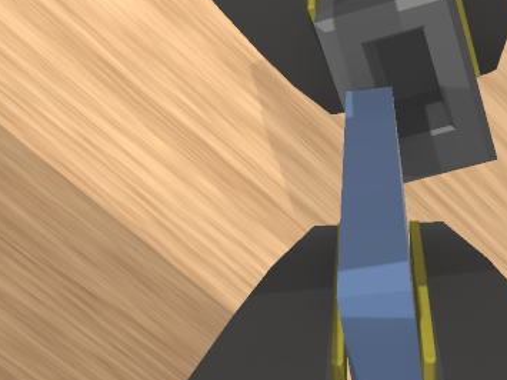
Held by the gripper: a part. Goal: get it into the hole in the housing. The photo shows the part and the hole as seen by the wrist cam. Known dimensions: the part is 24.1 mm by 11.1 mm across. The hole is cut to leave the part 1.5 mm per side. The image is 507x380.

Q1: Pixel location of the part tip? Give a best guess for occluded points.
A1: (374, 133)
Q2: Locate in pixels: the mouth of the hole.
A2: (409, 87)
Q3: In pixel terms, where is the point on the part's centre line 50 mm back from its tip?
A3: (379, 266)
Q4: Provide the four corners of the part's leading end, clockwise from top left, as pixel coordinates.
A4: (346, 91), (391, 86), (402, 172), (358, 176)
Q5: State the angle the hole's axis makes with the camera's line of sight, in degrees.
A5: 25 degrees
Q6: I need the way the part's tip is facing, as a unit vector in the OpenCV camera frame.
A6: [0.00, -0.39, 0.92]
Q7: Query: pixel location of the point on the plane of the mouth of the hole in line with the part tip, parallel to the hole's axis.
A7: (374, 129)
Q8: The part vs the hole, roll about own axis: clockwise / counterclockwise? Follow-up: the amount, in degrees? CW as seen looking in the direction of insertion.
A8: clockwise, 10 degrees
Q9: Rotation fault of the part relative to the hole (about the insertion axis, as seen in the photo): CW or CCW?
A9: CW
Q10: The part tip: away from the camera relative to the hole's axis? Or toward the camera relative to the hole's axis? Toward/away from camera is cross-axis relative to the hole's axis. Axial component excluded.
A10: away
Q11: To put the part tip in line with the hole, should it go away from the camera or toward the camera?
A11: toward
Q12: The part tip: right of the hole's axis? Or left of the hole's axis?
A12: left
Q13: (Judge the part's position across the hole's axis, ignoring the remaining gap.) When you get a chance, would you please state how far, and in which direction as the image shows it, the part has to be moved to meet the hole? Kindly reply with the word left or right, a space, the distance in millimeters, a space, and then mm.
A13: right 9.5 mm
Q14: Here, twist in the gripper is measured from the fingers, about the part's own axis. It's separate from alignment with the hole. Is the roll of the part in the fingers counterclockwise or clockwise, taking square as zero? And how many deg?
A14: counterclockwise, 5 degrees
